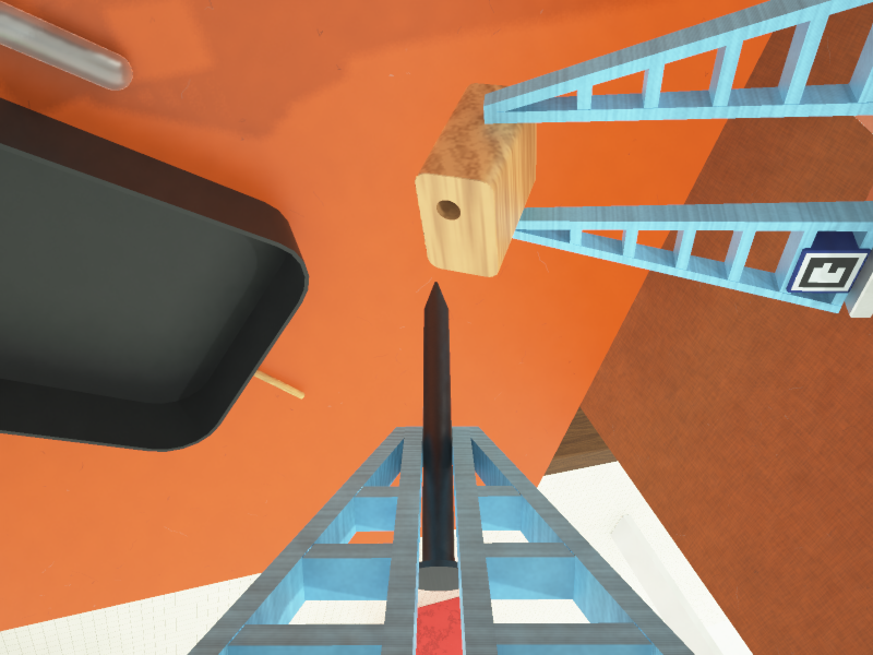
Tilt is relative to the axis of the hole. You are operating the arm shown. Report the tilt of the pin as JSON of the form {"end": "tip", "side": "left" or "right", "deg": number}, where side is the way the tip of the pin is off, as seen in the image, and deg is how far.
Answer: {"end": "tip", "side": "left", "deg": 19}
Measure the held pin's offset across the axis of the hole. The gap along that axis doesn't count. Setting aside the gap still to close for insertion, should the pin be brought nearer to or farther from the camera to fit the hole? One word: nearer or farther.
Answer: farther
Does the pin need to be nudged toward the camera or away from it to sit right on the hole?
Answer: Away from it
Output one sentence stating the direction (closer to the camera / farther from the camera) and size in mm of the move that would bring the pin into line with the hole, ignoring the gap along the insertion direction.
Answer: Move it 1.8 mm farther from the camera.
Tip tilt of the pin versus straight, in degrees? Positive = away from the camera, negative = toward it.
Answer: +8°
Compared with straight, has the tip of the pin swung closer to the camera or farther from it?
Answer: farther
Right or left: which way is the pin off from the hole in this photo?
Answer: It's off to the right.
